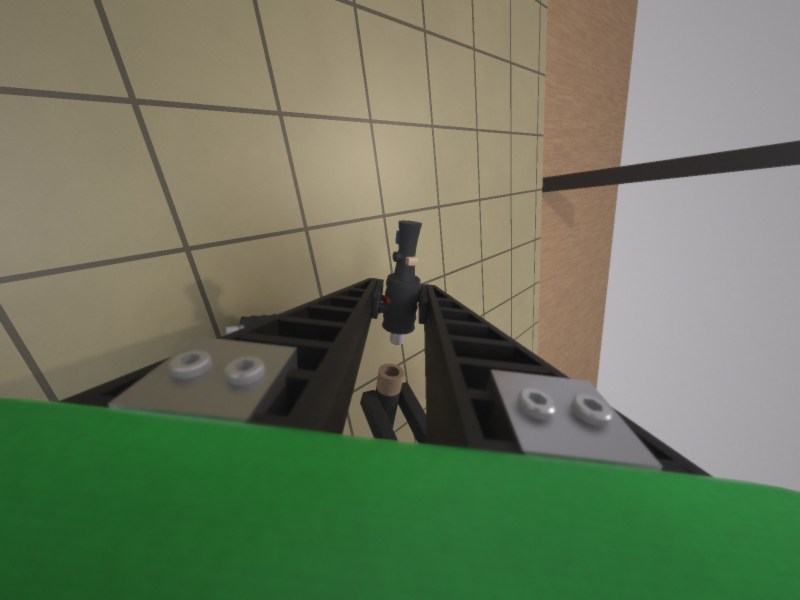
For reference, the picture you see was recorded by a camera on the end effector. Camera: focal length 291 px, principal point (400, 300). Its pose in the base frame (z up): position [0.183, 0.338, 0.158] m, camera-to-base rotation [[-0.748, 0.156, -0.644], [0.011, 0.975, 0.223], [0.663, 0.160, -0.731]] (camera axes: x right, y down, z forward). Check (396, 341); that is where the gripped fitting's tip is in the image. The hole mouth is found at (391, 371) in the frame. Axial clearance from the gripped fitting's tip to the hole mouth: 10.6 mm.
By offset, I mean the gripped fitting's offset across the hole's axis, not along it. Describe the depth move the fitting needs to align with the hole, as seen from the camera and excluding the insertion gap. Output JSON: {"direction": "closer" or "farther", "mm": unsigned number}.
{"direction": "closer", "mm": 7.5}

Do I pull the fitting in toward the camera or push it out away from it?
Pull it in toward the camera, 7.5 mm.

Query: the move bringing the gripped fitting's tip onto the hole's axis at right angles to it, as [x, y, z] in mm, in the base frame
[5.4, 1.3, 5.1]

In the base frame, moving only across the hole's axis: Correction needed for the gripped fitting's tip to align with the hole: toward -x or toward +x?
+x

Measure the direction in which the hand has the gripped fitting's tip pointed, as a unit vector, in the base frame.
[-0.03, 0.98, -0.21]

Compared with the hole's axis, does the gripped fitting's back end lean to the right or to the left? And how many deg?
left, 3°

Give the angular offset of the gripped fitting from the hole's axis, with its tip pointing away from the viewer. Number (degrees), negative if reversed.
0
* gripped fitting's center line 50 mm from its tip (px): (409, 225)
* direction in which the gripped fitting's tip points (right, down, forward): [-0.10, 0.91, 0.39]
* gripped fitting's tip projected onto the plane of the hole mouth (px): (393, 361)
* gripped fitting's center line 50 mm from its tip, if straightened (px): (416, 226)
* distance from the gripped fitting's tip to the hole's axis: 7.5 mm
